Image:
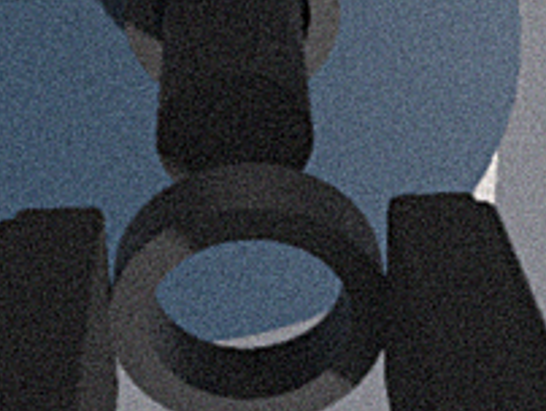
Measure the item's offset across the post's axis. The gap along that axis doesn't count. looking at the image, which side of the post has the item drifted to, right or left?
right
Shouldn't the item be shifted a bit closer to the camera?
Yes
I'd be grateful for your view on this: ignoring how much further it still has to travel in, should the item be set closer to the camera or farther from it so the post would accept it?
closer
